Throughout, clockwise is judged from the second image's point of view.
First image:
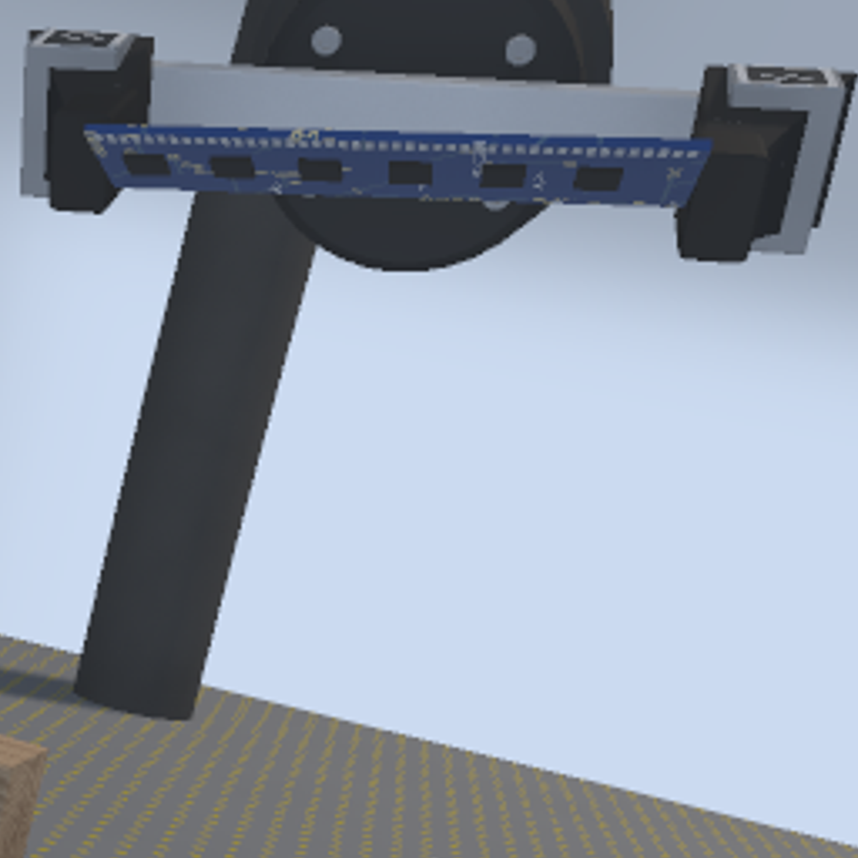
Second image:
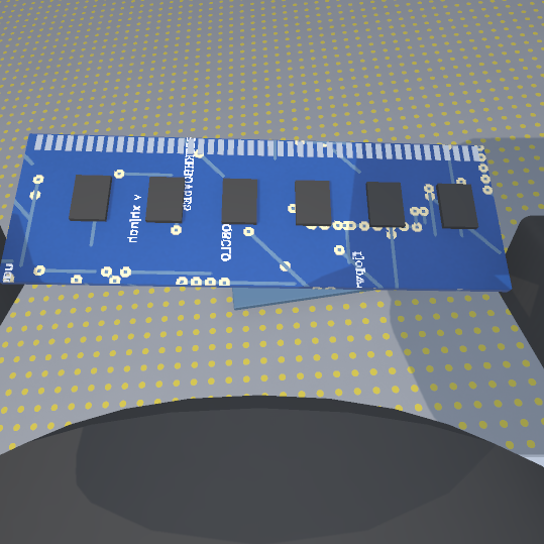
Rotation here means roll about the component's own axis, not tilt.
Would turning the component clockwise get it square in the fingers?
No
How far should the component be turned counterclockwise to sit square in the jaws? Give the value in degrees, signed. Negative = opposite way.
2
